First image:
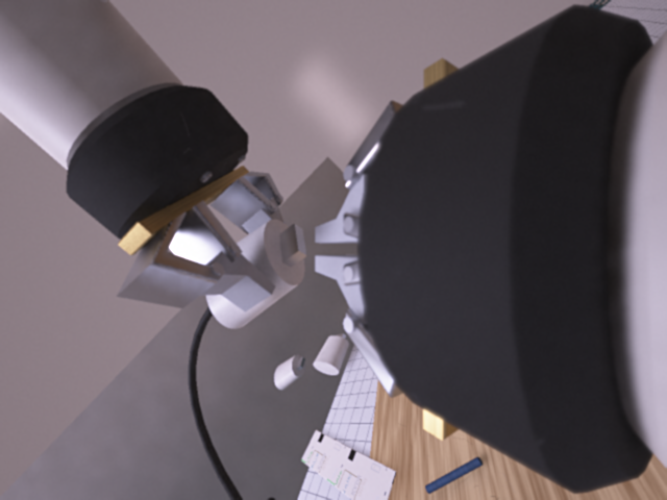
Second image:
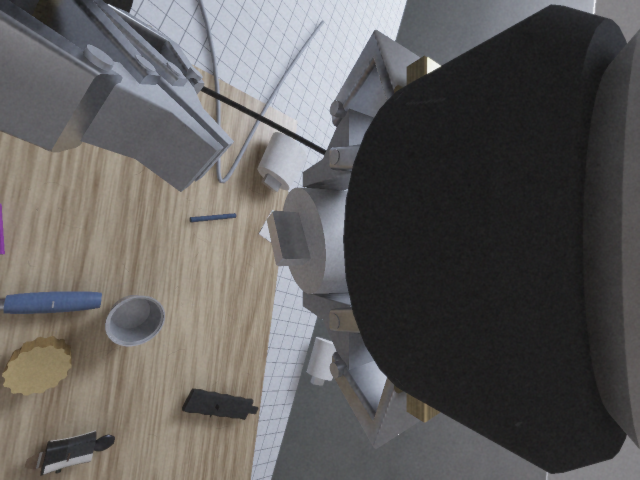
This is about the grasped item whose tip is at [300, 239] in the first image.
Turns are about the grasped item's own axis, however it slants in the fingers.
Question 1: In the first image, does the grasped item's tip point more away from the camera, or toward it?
Toward
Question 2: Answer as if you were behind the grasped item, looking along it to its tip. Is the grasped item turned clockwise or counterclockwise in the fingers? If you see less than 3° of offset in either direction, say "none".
Clockwise
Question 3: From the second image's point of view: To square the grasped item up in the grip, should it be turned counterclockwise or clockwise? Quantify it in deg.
28° clockwise
